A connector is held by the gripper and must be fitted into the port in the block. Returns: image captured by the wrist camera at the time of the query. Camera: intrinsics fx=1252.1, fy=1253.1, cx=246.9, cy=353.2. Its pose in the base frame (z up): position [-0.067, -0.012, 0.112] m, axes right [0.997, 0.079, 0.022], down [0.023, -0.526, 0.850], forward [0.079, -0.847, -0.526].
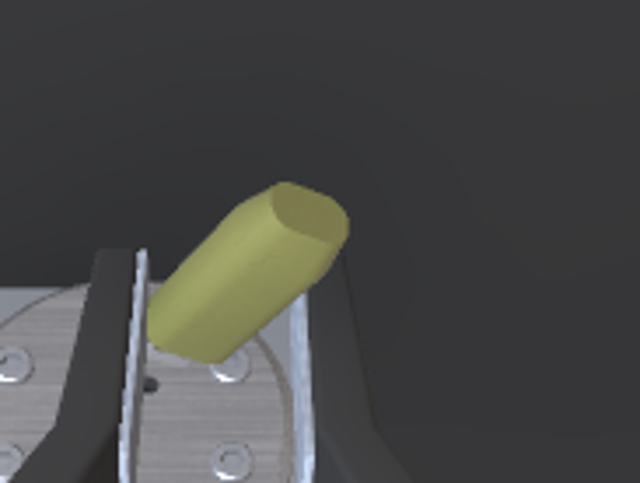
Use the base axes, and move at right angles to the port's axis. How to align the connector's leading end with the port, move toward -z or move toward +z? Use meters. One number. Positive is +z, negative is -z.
-0.0015

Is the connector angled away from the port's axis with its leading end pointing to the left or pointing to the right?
left

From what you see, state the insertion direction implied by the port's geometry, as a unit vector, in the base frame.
[0.05, -1.00, 0.00]

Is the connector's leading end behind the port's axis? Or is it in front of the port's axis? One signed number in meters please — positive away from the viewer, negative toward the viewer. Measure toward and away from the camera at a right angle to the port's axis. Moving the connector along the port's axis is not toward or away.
-0.0020

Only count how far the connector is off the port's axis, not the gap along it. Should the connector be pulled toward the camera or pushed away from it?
pushed

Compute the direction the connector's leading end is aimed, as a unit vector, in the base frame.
[-0.43, -0.90, -0.04]

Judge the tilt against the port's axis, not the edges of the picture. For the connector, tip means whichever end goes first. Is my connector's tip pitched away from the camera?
Yes.

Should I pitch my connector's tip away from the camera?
No.
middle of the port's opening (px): [128, 385]
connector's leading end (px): [161, 354]
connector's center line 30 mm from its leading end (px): [278, 243]
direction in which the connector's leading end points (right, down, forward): [-0.50, 0.43, 0.75]
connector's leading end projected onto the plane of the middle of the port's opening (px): [163, 394]
